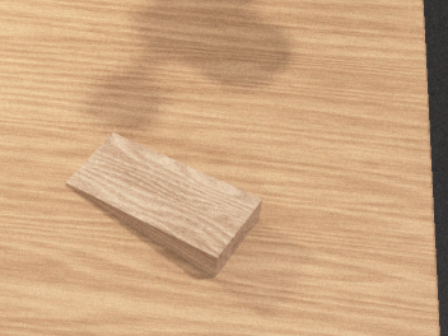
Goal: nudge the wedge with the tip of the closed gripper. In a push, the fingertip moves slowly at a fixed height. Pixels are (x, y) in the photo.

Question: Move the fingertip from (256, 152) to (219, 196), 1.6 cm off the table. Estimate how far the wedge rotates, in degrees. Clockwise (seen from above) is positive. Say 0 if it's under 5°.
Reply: 8
